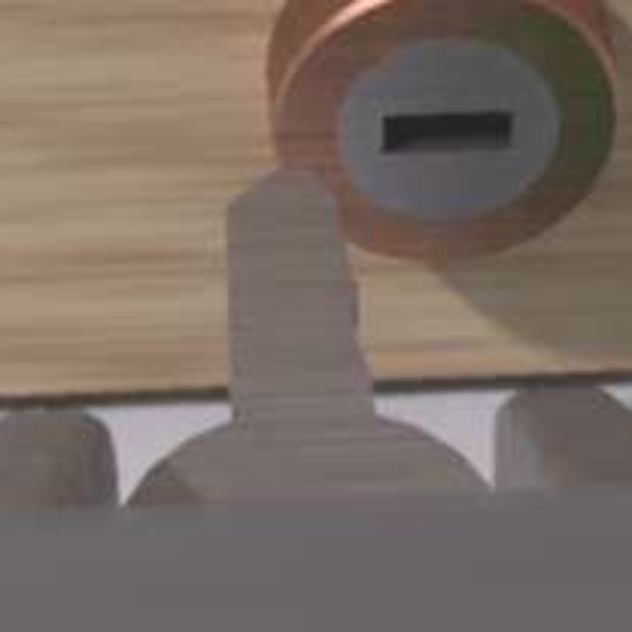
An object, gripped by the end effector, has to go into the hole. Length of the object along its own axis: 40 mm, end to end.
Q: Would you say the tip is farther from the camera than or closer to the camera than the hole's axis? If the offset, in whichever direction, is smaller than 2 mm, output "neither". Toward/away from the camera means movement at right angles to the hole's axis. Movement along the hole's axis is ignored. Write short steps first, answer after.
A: Tip at (292, 188), hole at (447, 132)
Gap along the axis ≈ 6.9 mm
Pushed straight in, it lands at (286, 113)
Its miss has a component of 35.4 px closer to the camera
Scale that way ≈ 13.42 px/mm
Offset = 35.4 / 13.42 = 2.6 mm
So: closer
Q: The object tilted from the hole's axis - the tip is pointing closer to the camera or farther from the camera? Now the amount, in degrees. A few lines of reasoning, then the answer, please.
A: If it were straight, the object would be seen about 40° from end-on
It's seen about 38° from end-on
Its tail end leans 40 - 38 = 2° closer to the camera, so its tip points farther from the camera
So: farther, 2 degrees
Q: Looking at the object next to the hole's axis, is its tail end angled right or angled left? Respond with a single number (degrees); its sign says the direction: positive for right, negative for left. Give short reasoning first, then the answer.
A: Tip at (292, 188)
20 mm back along its center line: (304, 429)
If it were straight, that would be at (309, 437)
The difference has a component of 3.7 px left
At about 19.08 px/mm, that's 3.7 / 19.08 = 0.2 mm
Its tail end leans asin(0.2 / 20) = 1° that way, so its tip points right
So: -1
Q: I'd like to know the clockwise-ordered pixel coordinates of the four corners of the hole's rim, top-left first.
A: (382, 114), (513, 109), (511, 149), (381, 154)
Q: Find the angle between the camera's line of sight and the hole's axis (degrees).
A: 39 degrees
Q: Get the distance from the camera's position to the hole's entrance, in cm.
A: 14.6 cm
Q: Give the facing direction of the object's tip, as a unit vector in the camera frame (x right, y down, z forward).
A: [-0.07, -0.76, 0.64]
